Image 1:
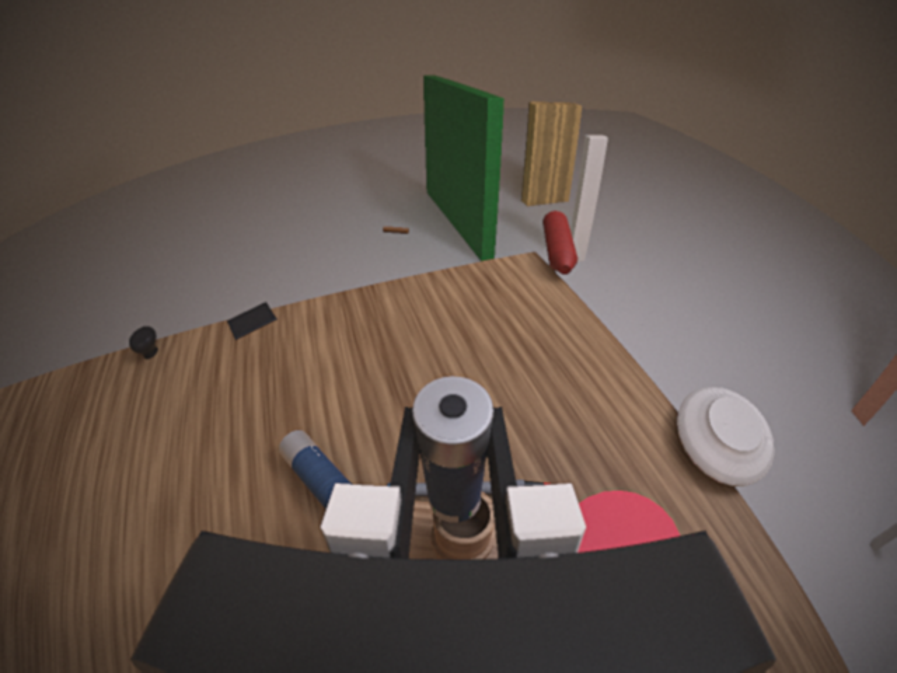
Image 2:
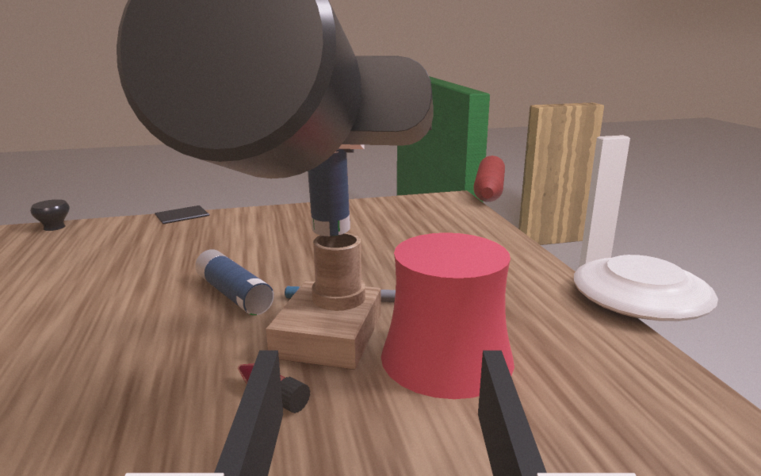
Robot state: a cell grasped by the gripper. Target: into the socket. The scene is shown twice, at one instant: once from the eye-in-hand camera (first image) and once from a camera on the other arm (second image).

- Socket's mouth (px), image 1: (464, 514)
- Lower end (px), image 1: (454, 498)
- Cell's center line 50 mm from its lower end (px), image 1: (453, 443)
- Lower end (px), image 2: (331, 228)
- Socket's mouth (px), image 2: (336, 240)
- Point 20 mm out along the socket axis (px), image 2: (335, 205)
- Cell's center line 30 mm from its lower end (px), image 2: (328, 177)
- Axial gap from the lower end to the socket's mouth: 4.6 mm
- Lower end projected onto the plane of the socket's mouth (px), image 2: (331, 236)
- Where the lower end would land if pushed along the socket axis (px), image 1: (454, 503)

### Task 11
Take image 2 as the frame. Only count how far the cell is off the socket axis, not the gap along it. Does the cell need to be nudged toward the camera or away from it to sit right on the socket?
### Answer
Toward it

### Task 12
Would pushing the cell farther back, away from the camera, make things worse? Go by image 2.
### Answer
Yes

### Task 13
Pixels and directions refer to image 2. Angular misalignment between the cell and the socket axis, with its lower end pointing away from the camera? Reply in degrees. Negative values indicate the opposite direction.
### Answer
3.2

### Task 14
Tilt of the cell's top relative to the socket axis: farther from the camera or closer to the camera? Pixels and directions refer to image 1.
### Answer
Closer

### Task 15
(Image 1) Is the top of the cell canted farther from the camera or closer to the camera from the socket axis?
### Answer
Closer
